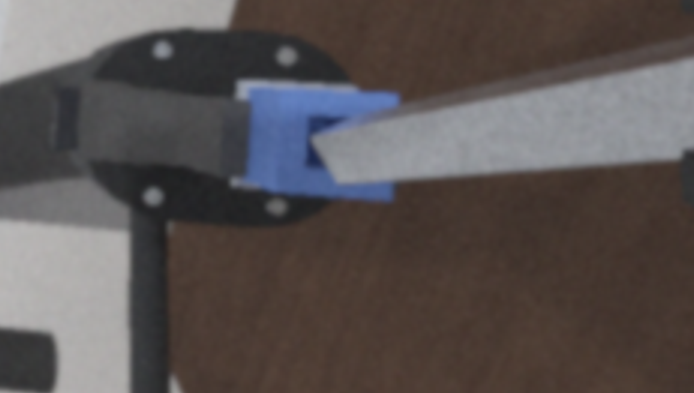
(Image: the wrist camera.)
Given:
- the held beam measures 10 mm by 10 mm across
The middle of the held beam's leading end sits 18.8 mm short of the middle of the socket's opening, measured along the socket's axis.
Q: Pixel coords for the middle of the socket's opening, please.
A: x=336, y=143
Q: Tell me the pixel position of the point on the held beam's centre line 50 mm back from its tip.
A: x=538, y=120
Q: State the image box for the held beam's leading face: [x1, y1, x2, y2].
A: [309, 113, 391, 186]
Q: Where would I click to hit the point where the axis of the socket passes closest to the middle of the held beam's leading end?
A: x=380, y=151
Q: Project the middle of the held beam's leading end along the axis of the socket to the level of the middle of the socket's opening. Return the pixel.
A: x=309, y=142
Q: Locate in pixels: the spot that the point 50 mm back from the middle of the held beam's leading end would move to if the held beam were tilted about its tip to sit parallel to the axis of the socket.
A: x=526, y=180
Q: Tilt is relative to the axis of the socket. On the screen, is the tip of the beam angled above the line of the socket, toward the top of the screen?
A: No
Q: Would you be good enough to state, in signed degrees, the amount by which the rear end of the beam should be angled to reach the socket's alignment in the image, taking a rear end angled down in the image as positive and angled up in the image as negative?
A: +9°
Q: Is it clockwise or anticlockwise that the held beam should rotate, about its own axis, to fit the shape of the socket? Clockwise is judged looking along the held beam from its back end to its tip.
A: Clockwise
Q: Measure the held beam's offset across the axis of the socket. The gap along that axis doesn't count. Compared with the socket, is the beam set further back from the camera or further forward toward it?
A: Further forward
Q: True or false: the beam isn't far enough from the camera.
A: True
